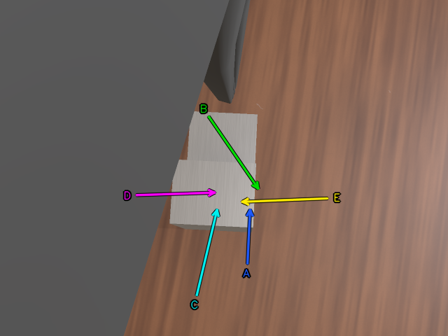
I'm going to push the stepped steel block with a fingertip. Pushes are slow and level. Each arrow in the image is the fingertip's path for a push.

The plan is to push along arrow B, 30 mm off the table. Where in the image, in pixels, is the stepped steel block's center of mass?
(218, 188)

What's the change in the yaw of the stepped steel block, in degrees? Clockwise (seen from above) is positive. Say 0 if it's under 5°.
27
